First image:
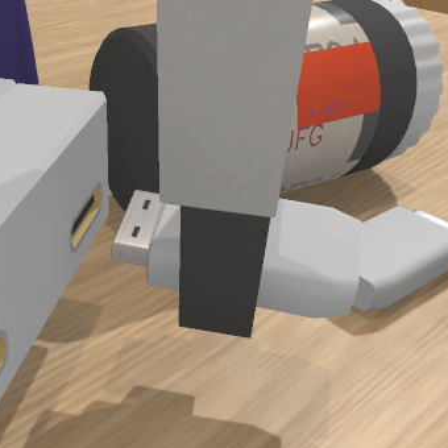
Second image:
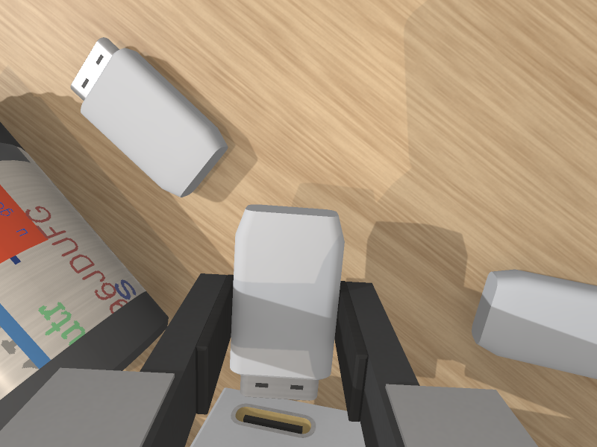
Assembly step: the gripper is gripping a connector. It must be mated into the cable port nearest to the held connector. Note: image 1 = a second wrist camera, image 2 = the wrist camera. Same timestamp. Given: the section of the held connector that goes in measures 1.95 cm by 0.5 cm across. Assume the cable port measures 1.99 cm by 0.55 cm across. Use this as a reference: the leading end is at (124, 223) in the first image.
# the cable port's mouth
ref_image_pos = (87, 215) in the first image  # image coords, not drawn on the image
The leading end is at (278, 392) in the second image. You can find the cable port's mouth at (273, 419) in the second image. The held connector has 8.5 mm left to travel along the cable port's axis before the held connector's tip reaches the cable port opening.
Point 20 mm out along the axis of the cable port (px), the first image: (179, 228)
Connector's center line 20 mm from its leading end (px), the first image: (218, 241)
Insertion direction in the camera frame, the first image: [-0.97, -0.16, 0.18]
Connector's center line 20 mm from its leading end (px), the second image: (284, 320)
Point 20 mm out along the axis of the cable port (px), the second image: (276, 352)
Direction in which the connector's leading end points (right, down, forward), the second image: [-0.08, 0.97, 0.21]
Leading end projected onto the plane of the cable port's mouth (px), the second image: (277, 420)
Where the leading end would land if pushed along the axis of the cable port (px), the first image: (85, 218)
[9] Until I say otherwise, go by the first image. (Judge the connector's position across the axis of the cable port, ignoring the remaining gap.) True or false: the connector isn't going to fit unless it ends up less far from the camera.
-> False
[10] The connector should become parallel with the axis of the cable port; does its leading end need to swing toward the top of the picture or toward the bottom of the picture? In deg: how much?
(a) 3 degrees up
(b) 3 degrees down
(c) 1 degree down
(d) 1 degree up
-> b
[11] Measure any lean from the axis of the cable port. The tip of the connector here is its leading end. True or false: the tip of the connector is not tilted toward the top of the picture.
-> False
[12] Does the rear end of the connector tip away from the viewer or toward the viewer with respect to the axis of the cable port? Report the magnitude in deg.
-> 1 degree away
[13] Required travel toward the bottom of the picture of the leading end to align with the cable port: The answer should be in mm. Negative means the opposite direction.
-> -1
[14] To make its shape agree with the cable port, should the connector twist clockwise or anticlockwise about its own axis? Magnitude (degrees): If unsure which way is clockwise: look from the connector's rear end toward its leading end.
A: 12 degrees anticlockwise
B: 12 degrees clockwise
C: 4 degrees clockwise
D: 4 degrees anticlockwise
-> B
